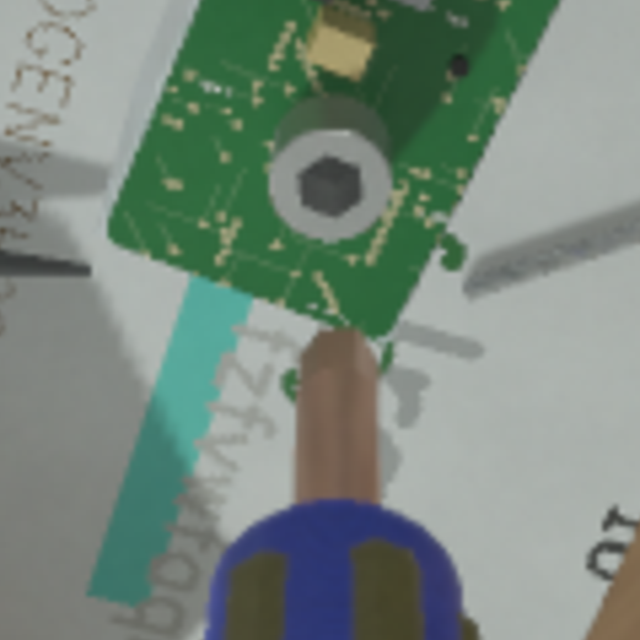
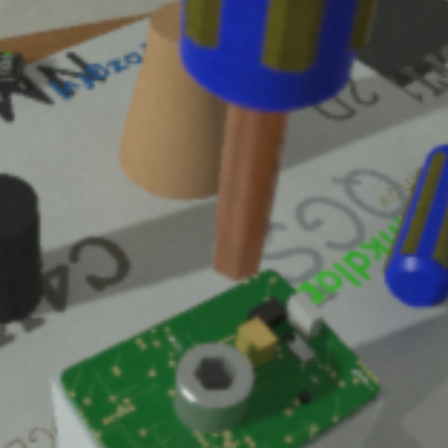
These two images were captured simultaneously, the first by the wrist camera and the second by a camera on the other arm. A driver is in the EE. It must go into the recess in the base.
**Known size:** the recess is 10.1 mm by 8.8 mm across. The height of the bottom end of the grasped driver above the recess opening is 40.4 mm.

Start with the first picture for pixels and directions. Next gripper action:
Turn the driver 23° clockwise, as seen from its rear end. Move the driver 1.3 mm to the left and 2.5 mm nearer to the camera. Then slide it straight in.
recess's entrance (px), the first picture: (330, 186)
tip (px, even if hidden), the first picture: (338, 356)
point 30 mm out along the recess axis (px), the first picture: (328, 294)
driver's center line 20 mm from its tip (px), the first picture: (337, 453)
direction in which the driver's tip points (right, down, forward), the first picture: [-0.02, -0.43, 0.90]
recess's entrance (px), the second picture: (215, 373)
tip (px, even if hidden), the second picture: (235, 263)
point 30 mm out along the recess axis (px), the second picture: (230, 288)
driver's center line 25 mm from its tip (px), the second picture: (251, 160)
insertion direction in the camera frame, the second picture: [0.01, 0.72, 0.69]
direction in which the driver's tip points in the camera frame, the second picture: [0.01, 0.72, 0.70]
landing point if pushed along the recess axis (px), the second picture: (214, 384)
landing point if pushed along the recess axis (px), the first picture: (339, 203)
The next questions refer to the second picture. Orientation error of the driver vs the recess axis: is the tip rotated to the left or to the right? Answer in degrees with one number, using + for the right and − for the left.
0
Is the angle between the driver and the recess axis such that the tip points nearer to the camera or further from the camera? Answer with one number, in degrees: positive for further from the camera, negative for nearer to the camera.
0
